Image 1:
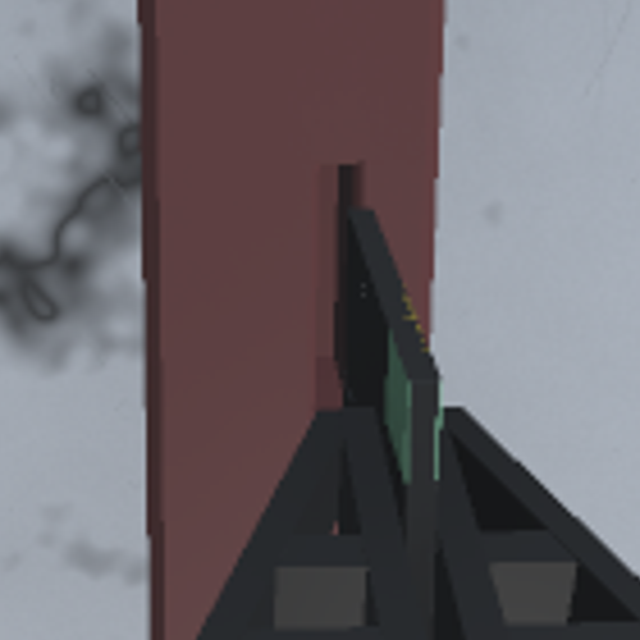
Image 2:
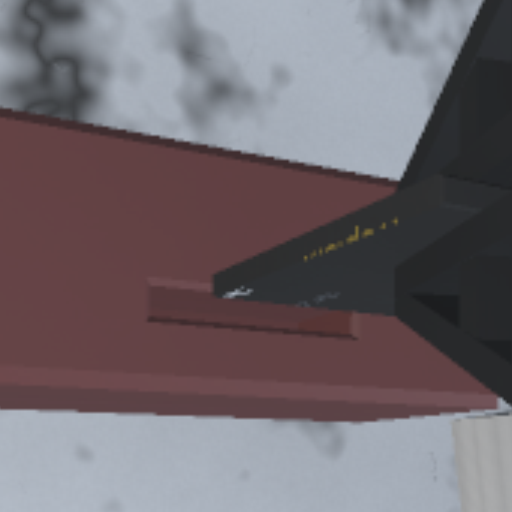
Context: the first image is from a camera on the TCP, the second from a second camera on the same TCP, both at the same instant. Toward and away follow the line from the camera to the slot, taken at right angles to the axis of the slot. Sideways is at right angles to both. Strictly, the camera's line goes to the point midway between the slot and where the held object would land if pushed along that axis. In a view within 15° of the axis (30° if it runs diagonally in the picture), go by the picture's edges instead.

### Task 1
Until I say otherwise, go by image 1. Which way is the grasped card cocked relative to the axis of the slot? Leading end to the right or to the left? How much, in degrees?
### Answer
0°
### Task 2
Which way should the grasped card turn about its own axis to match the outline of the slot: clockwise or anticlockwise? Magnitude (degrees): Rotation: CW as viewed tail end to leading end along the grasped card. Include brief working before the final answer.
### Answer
Across its leading end, its midline runs from [344, 341] to [369, 341]
Matched to the slot, that would run from [344, 341] to [369, 341]
So it's rolled about 0°
Answer: 0°
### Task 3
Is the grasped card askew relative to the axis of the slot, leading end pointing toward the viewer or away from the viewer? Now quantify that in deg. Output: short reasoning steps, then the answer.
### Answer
Leading end at [356, 341]
30 mm back along its center line: [414, 538]
If it were straight, that would be at [418, 551]
The difference has a component of 13.7 px toward the viewer
At about 13.47 px/mm, that's 13.7 / 13.47 = 1.0 mm
Its tail end leans asin(1.0 / 30) = 2° that way, so its leading end points away from the viewer
Answer: Away, 2°
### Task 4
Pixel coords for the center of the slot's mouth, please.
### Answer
[334, 295]
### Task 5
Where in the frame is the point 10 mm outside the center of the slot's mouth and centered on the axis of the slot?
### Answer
[348, 344]
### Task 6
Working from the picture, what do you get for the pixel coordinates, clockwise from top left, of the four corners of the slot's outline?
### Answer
[319, 167], [356, 166], [349, 417], [314, 418]
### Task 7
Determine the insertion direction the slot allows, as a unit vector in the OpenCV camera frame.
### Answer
[-0.01, -0.28, 0.96]
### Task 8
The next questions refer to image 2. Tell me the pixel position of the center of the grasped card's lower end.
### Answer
[318, 298]
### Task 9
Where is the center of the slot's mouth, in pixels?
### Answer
[259, 310]
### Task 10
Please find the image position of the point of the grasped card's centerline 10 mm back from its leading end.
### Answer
[380, 278]
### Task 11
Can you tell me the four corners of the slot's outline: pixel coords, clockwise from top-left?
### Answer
[152, 283], [355, 305], [354, 333], [152, 315]
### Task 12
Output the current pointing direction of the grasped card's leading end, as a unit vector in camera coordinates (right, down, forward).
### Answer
[-0.48, 0.01, 0.88]
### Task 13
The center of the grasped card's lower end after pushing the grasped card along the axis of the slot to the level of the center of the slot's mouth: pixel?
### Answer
[265, 315]
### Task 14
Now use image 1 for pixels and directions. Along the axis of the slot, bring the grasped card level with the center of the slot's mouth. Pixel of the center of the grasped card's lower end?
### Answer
[341, 287]
